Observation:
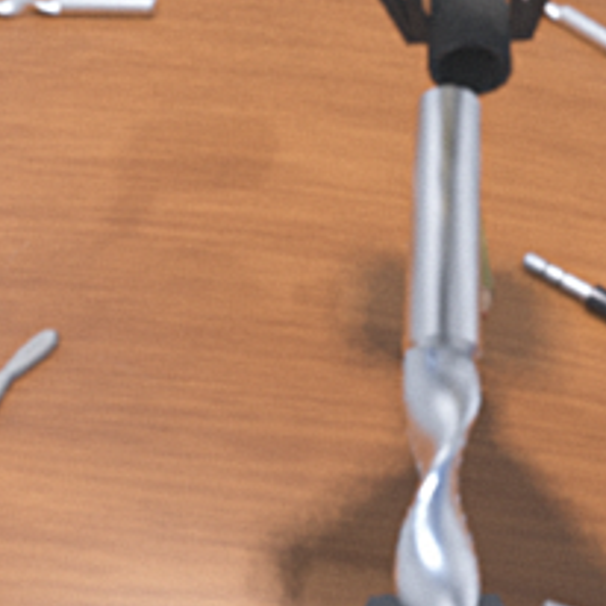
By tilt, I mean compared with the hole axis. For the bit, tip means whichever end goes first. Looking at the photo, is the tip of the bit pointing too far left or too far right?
It's pointing too far right.

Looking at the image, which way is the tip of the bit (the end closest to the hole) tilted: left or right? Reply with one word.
right

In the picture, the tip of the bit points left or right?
right

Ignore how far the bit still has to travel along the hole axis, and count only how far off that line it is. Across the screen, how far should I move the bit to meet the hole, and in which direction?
4.2 mm to the right

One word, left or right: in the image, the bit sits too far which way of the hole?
left

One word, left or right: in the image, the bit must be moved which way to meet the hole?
right
